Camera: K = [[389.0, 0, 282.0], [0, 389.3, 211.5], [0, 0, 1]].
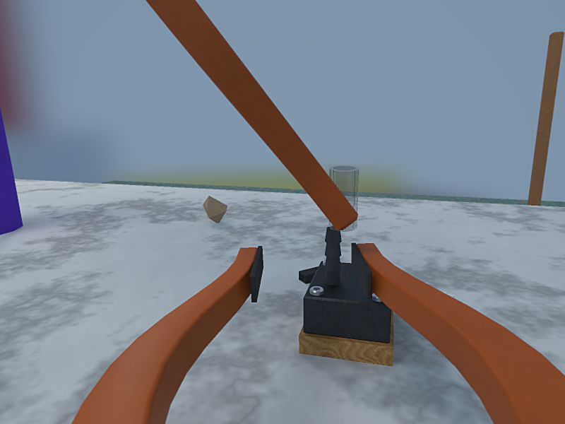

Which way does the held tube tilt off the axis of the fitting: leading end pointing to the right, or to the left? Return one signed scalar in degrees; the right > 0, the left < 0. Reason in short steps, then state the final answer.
Leading end at [342, 226]
20 mm back along its center line: [344, 181]
If it were straight, that would be at [343, 180]
The difference has a component of 0.3 px to the right
At about 2.46 px/mm, that's 0.3 / 2.46 = 0.1 mm
Its top leans asin(0.1 / 20) = 0° that way
Answer: 0
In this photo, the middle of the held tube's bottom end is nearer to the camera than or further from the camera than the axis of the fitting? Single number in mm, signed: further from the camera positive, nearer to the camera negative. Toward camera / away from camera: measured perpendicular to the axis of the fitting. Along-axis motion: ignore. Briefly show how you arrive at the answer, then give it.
Leading end at [342, 226], fitting at [333, 228]
Gap along the axis ≈ 7.6 mm
Pushed straight on, it lands at [342, 243]
Its miss has a component of 15.5 px nearer to the camera
Scale that way ≈ 0.62 px/mm
Offset = 15.5 / 0.62 = 25.0 mm
Answer: -25.0
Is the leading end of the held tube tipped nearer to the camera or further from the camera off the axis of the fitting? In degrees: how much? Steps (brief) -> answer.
If it were straight, the held tube would be seen about 75° from end-on
It's seen about 69° from end-on
Its top leans 75 - 69 = 6° nearer to the camera, so its leading end points further from the camera
Answer: Further, 6°
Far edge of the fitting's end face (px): [333, 226]
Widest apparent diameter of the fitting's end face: 13 px
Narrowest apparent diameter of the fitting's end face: 4 px
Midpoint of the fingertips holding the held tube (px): [344, 216]
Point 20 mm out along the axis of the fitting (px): [333, 188]
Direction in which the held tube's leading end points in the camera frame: [0.02, 0.95, 0.32]
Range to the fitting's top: 19.4 cm
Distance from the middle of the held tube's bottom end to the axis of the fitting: 25.4 mm
